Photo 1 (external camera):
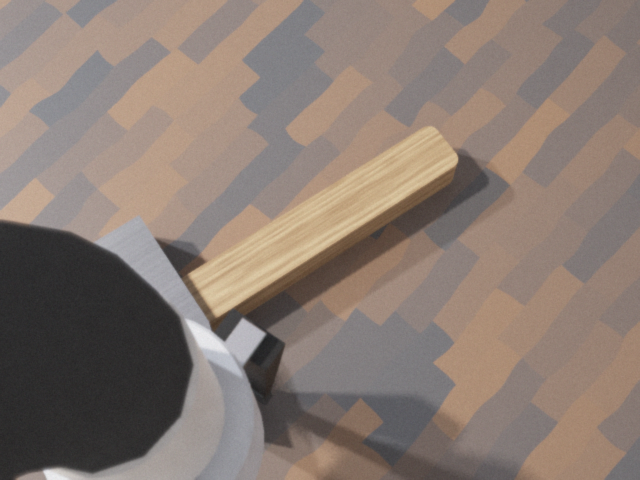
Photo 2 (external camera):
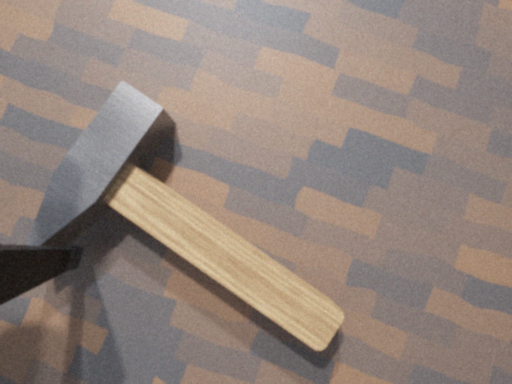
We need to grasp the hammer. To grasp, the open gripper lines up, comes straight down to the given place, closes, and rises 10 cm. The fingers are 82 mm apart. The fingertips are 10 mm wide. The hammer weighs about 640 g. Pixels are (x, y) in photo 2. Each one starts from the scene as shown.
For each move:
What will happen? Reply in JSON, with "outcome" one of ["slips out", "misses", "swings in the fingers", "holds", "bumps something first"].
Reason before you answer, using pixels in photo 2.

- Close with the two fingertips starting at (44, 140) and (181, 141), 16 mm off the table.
Way in: clear.
The fingers overlap it by 13 mm from their tips.
Width at the pads: 39 mm
Once gripped, the pads press on it about 20° from head-on.
Weight: about 640 g
Center of mass: (115, 171), 18 mm horizontally from the middle of where it's gripped
That's more twist than the pads can resist.
Answer: {"outcome": "swings in the fingers"}

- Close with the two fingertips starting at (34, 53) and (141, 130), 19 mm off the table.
Way in: a finger hits the hammer at (149, 124).
Answer: {"outcome": "bumps something first"}
